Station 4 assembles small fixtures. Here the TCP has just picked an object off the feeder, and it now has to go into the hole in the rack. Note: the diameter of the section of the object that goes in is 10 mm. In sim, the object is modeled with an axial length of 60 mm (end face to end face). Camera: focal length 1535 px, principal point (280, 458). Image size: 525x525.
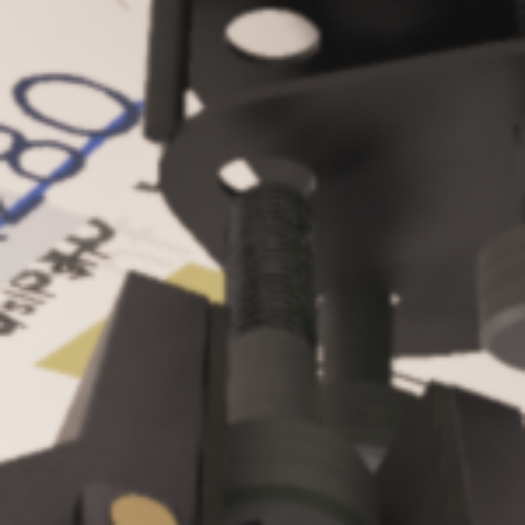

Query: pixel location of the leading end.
(269, 217)
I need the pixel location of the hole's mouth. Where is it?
(267, 182)
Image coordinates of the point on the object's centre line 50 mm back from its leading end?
(269, 501)
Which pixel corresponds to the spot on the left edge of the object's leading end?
(227, 216)
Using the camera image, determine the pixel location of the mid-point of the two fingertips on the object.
(278, 441)
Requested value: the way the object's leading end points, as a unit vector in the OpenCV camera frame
[-0.01, -0.62, 0.78]
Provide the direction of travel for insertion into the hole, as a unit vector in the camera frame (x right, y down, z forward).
[0.03, -0.94, 0.33]
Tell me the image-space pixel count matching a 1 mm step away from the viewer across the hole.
4.4
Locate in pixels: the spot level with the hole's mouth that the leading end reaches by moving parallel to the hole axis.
(271, 175)
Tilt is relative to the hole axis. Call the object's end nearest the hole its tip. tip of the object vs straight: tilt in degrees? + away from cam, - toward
+32°
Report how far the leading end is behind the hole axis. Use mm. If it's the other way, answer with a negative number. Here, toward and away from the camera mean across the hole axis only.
-1.5
